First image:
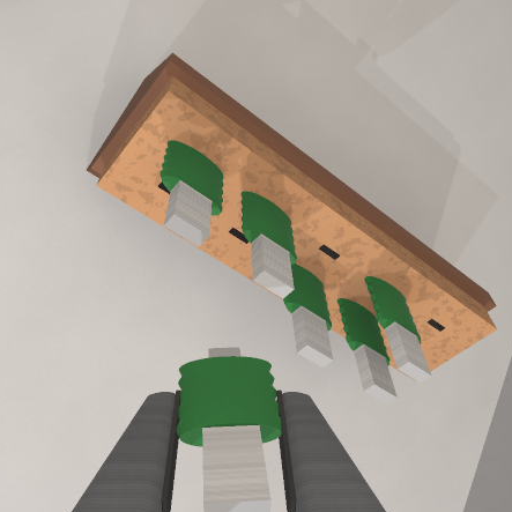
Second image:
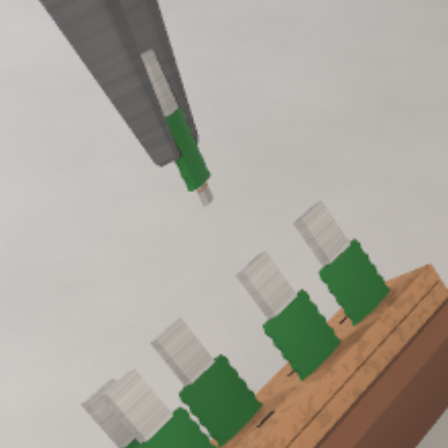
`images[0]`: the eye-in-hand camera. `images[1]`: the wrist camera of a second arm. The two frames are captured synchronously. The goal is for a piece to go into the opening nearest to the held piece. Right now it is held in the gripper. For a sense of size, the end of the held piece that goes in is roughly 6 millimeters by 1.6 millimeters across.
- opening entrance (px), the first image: [239, 235]
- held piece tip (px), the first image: [224, 351]
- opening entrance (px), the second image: [296, 368]
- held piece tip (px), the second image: [208, 202]
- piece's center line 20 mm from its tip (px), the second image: [170, 118]
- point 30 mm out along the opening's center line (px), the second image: [224, 271]
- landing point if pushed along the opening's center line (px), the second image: [316, 351]
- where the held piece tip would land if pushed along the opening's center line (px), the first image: [227, 217]

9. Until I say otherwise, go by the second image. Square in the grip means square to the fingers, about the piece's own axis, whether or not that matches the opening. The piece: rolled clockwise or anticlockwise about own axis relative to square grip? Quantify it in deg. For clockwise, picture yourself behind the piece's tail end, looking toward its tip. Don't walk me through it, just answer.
0°

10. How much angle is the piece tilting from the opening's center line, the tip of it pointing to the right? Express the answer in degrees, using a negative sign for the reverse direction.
-12

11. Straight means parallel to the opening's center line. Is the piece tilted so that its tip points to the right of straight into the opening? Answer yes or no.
no

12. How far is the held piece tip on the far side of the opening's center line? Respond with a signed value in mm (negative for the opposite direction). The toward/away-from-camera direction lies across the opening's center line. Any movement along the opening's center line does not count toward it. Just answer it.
2

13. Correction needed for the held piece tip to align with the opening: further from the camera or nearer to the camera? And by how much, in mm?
2 mm nearer

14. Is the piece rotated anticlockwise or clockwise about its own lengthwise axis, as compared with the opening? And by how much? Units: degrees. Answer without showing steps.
38° anticlockwise

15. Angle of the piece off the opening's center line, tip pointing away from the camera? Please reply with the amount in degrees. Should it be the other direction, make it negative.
8

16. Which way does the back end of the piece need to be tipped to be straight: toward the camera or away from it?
The back end needs to be tipped away from the camera.

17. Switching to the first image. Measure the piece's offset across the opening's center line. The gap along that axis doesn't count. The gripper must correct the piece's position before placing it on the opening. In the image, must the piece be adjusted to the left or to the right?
To the right

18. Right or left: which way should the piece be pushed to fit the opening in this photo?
It should be pushed to the right.

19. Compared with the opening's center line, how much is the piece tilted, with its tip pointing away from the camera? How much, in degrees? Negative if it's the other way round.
14

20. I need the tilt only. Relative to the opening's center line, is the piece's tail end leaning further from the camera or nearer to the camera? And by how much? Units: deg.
14° nearer

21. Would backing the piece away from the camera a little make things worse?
No

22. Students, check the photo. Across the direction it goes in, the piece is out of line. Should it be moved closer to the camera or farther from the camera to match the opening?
Farther
